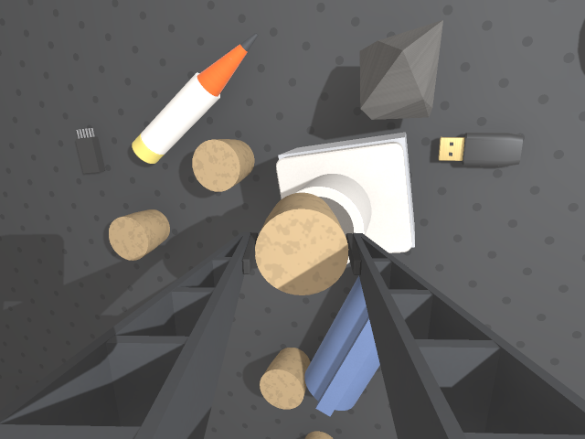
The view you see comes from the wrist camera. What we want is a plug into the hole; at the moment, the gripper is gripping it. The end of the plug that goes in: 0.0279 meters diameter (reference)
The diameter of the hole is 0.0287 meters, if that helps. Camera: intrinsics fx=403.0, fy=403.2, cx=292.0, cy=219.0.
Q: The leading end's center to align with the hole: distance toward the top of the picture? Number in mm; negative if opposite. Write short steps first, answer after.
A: Leading end at [301, 223], hole at [319, 230]
Gap along the axis ≈ 12.6 mm
Pushed straight in, it lands at [309, 215]
Its miss has a component of 14.4 px toward the top of the picture
Scale that way ≈ 2.32 px/mm
Offset = 14.4 / 2.32 = 6.2 mm
Final answer: -6.2
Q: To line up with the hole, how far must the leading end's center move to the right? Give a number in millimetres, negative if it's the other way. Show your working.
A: Leading end at [301, 223], hole at [319, 230]
Gap along the axis ≈ 12.6 mm
Pushed straight in, it lands at [309, 215]
Its miss has a component of 9.9 px to the left
Scale that way ≈ 2.37 px/mm
Offset = 9.9 / 2.37 = 4.2 mm
Final answer: +4.2
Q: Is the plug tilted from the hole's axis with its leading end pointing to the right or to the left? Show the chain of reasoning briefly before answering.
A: Leading end at [301, 223]
20 mm back along its center line: [301, 243]
If it were straight, that would be at [286, 240]
The difference has a component of 14.4 px to the right
At about 2.87 px/mm, that's 14.4 / 2.87 = 5.0 mm
Its rear end leans asin(5.0 / 20) = 14° that way, so its leading end points to the left
Final answer: left
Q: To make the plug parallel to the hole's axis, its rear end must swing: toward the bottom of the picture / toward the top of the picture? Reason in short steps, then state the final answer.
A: Leading end at [301, 223]
20 mm back along its center line: [301, 243]
If it were straight, that would be at [286, 240]
The difference has a component of 2.4 px toward the bottom of the picture
At about 2.81 px/mm, that's 2.4 / 2.81 = 0.9 mm
Its rear end leans asin(0.9 / 20) = 3° that way, so its leading end points toward the top of the picture
Final answer: up
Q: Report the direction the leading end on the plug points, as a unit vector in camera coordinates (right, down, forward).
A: [0.02, -0.32, 0.95]
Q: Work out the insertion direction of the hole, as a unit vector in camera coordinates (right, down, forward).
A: [0.27, -0.27, 0.92]
